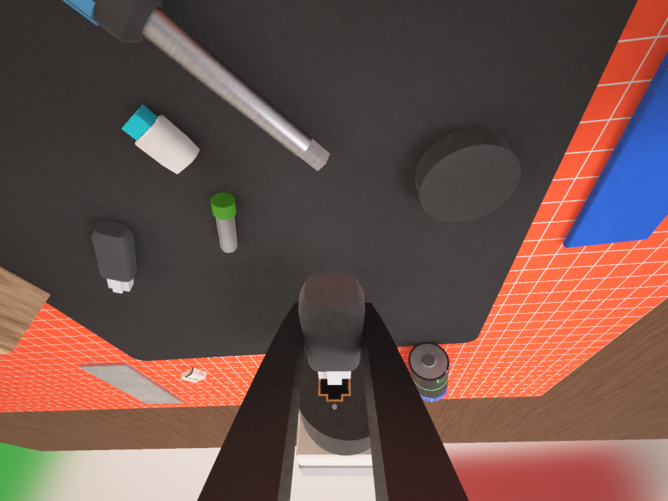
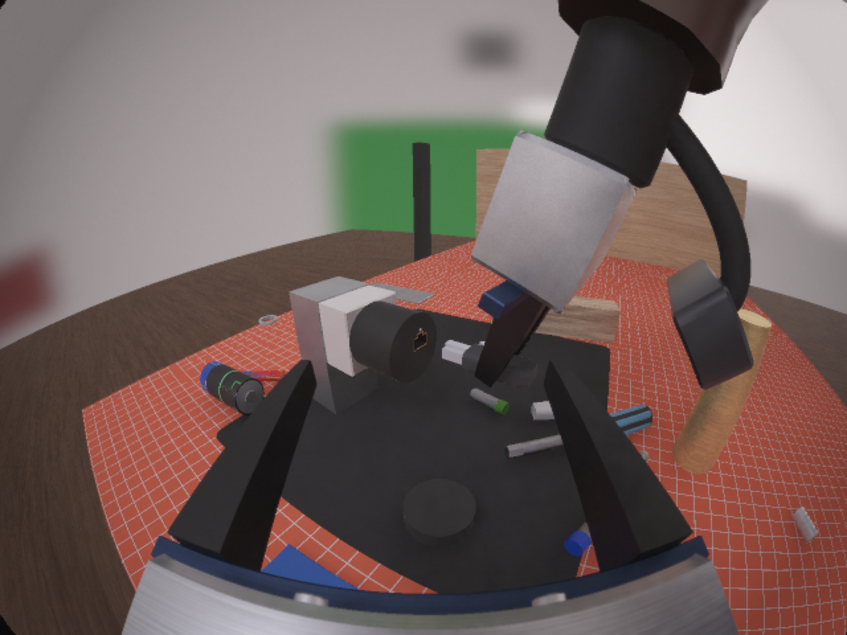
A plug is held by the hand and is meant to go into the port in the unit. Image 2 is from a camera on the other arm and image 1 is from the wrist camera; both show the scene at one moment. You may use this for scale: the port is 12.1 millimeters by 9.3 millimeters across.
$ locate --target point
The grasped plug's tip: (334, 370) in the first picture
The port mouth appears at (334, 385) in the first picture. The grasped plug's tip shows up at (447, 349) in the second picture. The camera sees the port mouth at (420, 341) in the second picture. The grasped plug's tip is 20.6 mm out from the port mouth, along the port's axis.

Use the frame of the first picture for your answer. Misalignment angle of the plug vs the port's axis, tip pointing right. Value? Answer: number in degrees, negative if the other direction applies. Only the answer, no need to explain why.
1.2
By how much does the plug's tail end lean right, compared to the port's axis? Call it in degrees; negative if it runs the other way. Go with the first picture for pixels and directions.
-1.2
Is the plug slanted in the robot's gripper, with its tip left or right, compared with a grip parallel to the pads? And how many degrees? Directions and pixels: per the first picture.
Right, 1.2°
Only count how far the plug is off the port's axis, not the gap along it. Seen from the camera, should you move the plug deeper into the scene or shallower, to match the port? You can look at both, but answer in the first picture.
Deeper
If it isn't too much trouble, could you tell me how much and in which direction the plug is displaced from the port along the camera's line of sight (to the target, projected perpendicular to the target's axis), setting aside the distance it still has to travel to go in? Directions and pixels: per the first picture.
1.0 mm toward the camera
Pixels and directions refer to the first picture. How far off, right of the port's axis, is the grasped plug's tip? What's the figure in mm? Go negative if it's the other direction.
0.0
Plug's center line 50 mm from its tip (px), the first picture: (331, 299)
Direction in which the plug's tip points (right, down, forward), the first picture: [0.02, 0.64, 0.77]
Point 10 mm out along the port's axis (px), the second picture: (433, 346)
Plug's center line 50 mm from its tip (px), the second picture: (525, 373)
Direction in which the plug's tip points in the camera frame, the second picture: [-0.81, -0.21, 0.55]
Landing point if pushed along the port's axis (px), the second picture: (420, 340)
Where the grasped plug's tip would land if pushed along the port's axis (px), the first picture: (334, 387)
